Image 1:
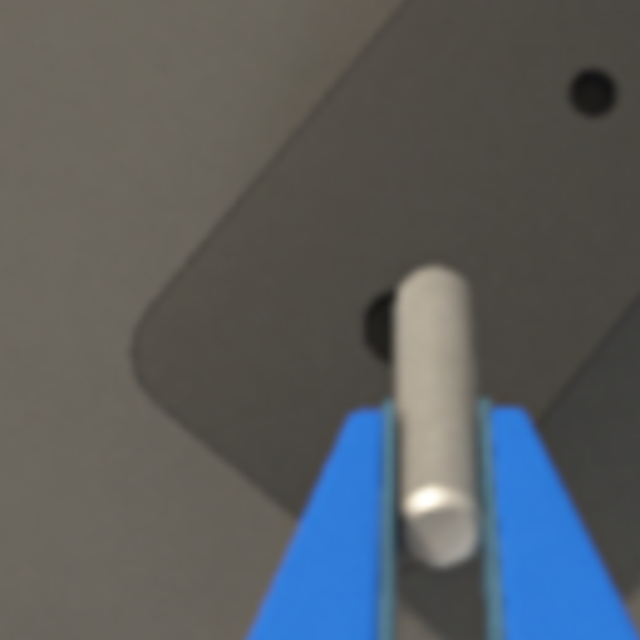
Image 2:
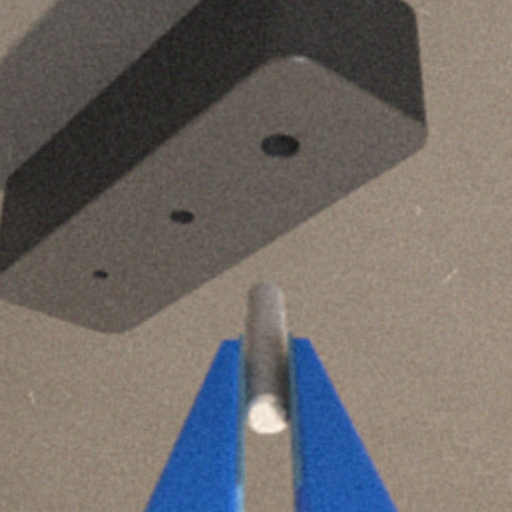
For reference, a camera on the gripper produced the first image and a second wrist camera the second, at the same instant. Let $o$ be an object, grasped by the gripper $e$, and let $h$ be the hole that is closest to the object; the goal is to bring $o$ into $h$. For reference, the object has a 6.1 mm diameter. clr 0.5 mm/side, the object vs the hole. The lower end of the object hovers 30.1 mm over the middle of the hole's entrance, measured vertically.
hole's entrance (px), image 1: (401, 327)
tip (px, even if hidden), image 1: (435, 298)
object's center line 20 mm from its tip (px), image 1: (437, 425)
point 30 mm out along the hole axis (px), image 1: (402, 297)
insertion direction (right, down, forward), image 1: [-0.02, 0.12, 0.99]
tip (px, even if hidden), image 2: (264, 296)
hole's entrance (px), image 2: (280, 147)
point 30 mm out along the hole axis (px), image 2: (280, 296)
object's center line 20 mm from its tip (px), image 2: (266, 361)
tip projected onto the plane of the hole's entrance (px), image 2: (265, 147)
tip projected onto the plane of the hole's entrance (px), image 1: (428, 327)

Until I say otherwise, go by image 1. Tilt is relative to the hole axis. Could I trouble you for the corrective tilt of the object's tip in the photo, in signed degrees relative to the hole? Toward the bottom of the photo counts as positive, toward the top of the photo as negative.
+33.0°

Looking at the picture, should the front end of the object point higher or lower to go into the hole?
lower

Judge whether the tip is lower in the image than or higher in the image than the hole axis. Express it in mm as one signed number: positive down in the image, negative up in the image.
0
